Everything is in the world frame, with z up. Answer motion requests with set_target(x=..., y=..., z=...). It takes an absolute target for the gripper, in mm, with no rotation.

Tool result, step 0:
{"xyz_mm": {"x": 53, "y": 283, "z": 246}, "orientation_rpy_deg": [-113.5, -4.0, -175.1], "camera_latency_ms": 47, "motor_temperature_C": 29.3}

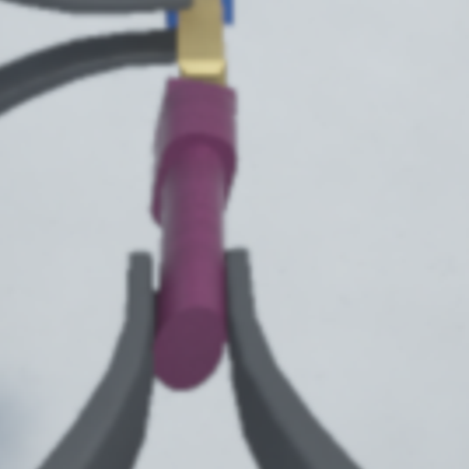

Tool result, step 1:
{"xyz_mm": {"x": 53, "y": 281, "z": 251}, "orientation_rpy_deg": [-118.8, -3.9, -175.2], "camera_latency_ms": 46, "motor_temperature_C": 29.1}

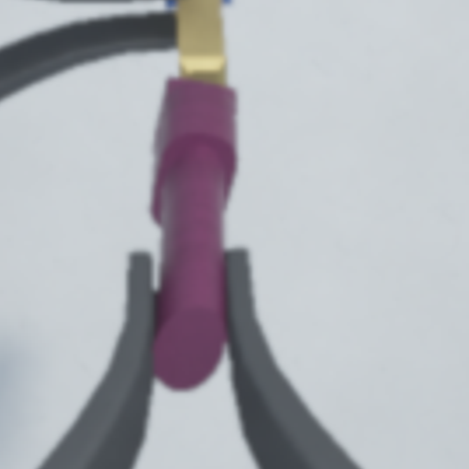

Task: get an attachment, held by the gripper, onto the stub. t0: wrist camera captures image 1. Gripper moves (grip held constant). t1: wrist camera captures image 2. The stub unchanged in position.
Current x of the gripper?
53

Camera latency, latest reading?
46 ms

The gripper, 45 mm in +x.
set_target(x=98, y=281, z=251)
